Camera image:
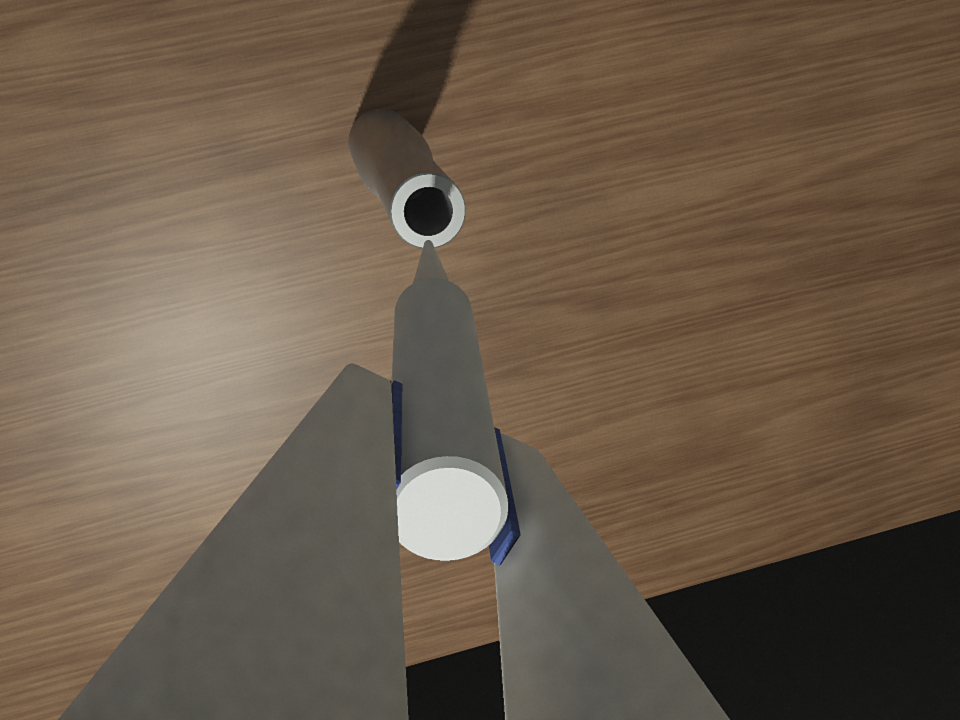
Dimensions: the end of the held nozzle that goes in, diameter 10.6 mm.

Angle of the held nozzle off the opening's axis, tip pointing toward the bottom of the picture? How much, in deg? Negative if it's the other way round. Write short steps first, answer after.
Tip at [428, 244]
50 mm back along its center line: [433, 318]
If it were straight, that would be at [464, 305]
The difference has a component of 11.3 px toward the bottom of the picture
At about 5.07 px/mm, that's 11.3 / 5.07 = 2.2 mm
Its tail end leans asin(2.2 / 50) = 3° that way, so its tip points toward the top of the picture
So: -3

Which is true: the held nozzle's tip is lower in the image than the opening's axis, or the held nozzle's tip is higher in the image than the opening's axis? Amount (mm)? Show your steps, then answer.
Tip at [428, 244], opening at [428, 211]
Gap along the axis ≈ 7.1 mm
Pushed straight in, it lands at [424, 237]
Its miss has a component of 25.7 px toward the bottom of the picture
Scale that way ≈ 4.03 px/mm
Offset = 25.7 / 4.03 = 6.4 mm
So: lower, 6.4 mm

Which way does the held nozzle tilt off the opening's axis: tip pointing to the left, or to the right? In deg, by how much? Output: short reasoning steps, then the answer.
Tip at [428, 244]
50 mm back along its center line: [433, 318]
If it were straight, that would be at [464, 305]
The difference has a component of 30.5 px to the left
At about 5.26 px/mm, that's 30.5 / 5.26 = 5.8 mm
Its tail end leans asin(5.8 / 50) = 7° that way, so its tip points to the right
So: right, 7°

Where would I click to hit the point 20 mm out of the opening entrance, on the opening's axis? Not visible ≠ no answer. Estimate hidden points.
[440, 229]

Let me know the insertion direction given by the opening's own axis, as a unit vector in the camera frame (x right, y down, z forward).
[-0.19, -0.35, 0.92]

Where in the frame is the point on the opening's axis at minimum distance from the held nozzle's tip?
[432, 217]
